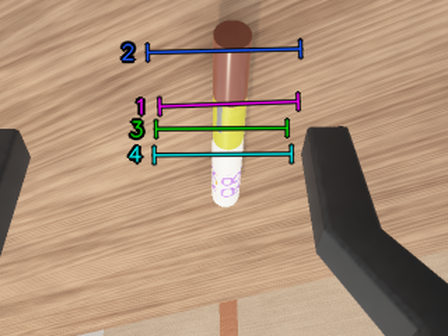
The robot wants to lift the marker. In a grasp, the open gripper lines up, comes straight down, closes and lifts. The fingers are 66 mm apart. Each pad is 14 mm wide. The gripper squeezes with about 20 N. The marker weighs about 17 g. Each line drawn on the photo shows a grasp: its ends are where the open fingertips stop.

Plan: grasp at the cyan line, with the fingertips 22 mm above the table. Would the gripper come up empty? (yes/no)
yes
